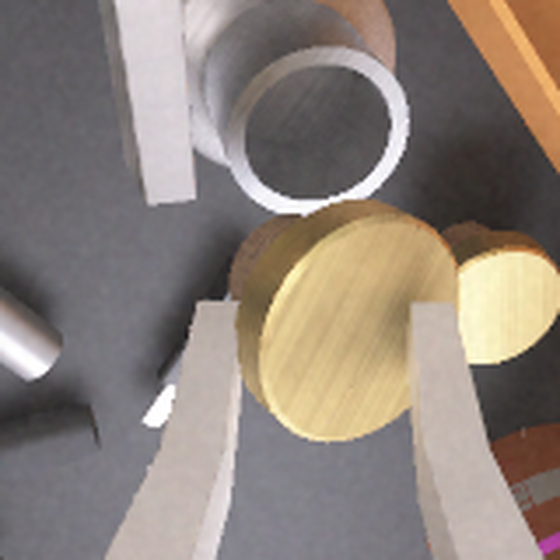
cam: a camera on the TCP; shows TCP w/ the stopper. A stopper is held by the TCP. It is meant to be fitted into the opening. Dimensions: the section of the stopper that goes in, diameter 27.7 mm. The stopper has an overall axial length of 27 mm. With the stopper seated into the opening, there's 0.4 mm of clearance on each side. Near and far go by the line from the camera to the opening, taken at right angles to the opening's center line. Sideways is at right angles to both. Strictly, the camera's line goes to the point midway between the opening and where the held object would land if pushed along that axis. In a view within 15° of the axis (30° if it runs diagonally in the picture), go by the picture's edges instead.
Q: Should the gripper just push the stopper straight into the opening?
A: Not yet. Tilt the stopper's rear end 20.0° to the left, pivoting on its leading end. Shift the stopper 17 mm to the right and 14 mm toward the viewer. Then slide it straight in.
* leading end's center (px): (283, 271)
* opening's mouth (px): (319, 135)
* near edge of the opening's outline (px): (291, 72)
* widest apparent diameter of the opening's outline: 152 px
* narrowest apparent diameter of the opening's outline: 131 px
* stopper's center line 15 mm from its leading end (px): (328, 303)
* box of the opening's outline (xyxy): [244, 64, 391, 200]
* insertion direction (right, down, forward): [-0.26, -0.47, 0.84]
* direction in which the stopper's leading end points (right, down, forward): [-0.54, -0.27, 0.80]
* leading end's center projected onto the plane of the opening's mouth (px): (266, 227)
